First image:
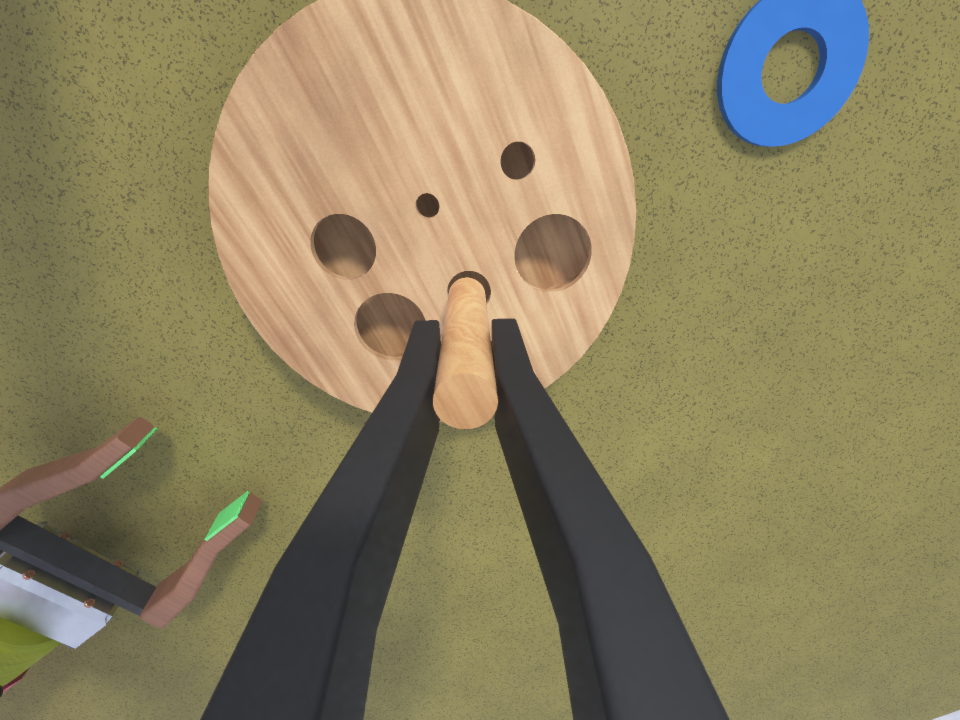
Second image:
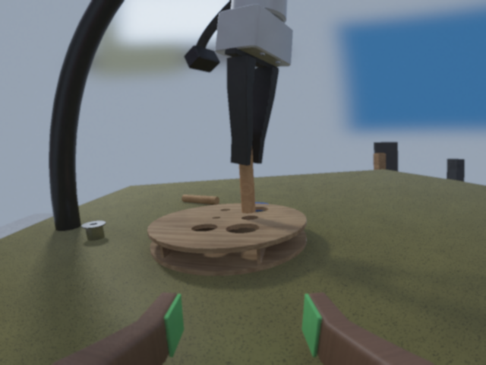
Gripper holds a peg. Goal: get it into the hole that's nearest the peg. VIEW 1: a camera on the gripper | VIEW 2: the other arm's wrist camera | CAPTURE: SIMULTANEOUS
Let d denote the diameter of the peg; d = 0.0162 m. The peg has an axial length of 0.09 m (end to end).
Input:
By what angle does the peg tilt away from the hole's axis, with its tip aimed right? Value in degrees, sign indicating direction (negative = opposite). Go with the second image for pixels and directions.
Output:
0.0
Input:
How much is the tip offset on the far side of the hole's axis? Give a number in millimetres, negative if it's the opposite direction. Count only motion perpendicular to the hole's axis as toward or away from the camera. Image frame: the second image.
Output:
-0.3
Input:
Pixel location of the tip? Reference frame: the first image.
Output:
x=466, y=295
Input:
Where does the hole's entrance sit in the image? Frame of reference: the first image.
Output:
x=469, y=292
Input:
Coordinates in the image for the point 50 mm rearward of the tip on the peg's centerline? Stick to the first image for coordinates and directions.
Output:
x=466, y=339
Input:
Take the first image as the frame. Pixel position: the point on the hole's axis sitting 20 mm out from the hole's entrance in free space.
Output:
x=468, y=306
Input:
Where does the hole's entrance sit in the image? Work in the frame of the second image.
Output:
x=249, y=217
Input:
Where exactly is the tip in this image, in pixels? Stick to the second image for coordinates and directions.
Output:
x=248, y=211
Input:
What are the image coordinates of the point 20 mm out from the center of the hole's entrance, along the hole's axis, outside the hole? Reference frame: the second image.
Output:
x=248, y=200
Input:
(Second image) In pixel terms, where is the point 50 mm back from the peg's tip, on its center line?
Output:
x=246, y=168
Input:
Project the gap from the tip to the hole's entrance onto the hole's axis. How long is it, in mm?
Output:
7.1 mm
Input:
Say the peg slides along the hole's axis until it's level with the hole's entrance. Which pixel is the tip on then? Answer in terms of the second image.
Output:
x=249, y=217
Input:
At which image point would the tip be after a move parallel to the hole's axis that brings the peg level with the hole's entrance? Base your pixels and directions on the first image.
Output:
x=467, y=291
